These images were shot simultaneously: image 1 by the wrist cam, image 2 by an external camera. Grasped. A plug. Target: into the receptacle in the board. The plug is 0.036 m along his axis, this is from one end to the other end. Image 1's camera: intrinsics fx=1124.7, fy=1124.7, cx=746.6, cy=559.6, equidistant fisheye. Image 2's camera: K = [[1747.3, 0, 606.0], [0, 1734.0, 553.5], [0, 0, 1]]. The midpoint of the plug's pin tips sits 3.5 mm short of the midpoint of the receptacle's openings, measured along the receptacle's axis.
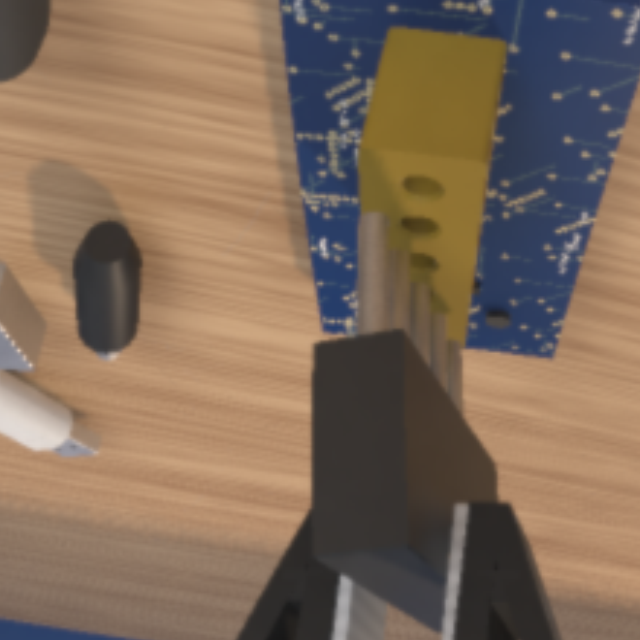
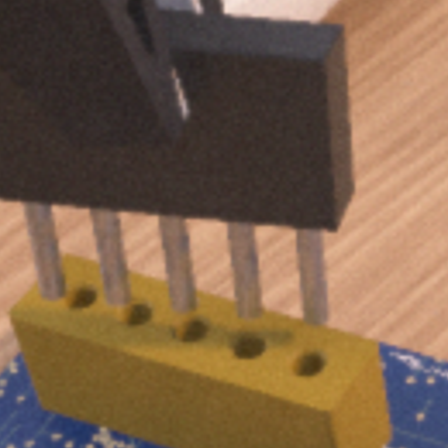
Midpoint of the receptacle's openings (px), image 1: (418, 263)
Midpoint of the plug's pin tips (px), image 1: (415, 288)
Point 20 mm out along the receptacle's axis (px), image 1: (392, 424)
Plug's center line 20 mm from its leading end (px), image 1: (418, 454)
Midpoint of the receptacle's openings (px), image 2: (191, 328)
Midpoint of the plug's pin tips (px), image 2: (184, 305)
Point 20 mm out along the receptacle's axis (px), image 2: (156, 197)
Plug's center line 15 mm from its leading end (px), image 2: (169, 196)
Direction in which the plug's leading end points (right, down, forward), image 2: [-0.04, 0.75, 0.67]
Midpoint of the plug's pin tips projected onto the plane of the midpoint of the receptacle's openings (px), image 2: (190, 327)
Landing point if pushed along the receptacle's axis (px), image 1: (419, 262)
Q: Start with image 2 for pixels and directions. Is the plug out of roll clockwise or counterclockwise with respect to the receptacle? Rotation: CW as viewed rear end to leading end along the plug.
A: Counterclockwise
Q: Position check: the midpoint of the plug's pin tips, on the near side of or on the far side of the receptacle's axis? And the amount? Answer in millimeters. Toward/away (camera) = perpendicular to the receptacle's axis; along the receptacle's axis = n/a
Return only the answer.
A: Far side, 0.3 mm
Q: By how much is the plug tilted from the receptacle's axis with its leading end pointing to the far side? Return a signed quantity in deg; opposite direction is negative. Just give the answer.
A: -7
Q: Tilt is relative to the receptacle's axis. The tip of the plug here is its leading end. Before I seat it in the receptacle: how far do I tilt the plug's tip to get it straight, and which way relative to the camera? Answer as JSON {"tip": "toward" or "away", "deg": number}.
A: {"tip": "away", "deg": 7}
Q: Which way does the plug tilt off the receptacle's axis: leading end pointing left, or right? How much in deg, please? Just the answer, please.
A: Left, 5 deg
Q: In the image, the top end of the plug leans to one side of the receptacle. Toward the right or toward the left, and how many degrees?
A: Toward the right, 5°
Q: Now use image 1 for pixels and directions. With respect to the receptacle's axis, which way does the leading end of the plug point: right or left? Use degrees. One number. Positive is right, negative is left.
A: -9
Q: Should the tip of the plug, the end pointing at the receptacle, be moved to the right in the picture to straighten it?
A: Yes
